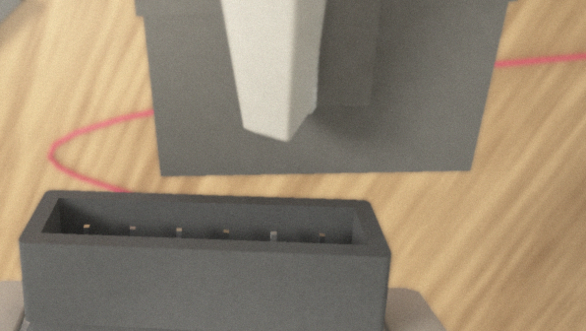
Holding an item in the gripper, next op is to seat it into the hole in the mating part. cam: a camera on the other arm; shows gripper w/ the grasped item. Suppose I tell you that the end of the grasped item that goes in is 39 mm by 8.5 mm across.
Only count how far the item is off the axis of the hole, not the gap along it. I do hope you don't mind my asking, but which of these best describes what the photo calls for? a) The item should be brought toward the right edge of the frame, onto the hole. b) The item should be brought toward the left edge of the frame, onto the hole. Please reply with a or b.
b
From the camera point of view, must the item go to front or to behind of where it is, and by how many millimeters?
To front, 8.3 mm
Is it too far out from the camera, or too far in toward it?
Too far out from the camera, 8.3 mm.
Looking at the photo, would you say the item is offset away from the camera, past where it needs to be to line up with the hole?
Yes
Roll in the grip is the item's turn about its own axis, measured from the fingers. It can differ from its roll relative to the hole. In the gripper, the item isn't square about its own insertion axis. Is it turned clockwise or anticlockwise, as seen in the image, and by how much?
anticlockwise, 28°
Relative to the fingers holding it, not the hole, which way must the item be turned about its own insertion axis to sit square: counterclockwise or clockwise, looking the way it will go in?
Clockwise
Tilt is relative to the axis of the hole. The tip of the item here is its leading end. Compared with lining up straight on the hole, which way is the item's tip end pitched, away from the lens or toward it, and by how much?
Away from the lens, 15°
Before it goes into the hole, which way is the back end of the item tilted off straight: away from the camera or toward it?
The back end is tilted 15° toward the camera.
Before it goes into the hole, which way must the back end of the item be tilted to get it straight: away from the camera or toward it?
The back end must be tilted 15° away from the camera.
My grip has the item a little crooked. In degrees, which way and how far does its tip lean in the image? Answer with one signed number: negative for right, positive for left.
-2°
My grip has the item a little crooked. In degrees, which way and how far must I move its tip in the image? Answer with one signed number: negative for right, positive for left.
2°
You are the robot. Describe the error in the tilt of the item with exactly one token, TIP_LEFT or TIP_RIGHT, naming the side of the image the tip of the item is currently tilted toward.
TIP_RIGHT
